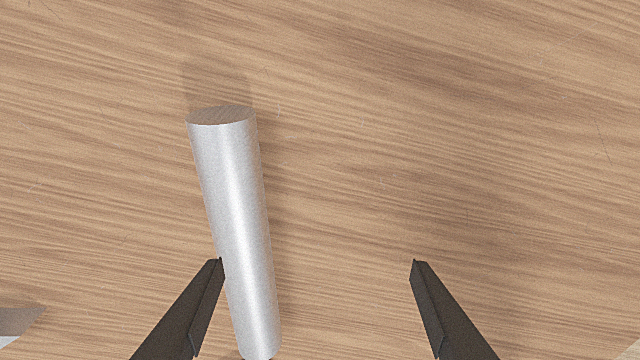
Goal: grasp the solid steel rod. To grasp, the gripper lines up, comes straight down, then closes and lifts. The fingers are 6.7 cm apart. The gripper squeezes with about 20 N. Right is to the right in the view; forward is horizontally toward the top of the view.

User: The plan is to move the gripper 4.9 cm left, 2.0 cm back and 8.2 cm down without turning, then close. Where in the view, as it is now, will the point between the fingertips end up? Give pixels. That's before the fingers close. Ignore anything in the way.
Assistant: (239, 195)

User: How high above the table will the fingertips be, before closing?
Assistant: 1.2 cm

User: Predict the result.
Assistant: It swings in the fingers, since they grip too far from its center of mass.
